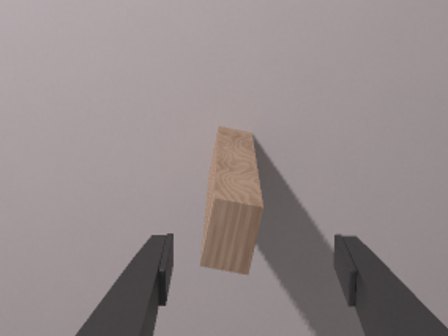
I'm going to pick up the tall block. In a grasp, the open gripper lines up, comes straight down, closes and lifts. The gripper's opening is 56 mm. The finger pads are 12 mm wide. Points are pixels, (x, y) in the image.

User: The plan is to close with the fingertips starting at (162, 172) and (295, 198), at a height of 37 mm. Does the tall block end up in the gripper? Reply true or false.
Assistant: true
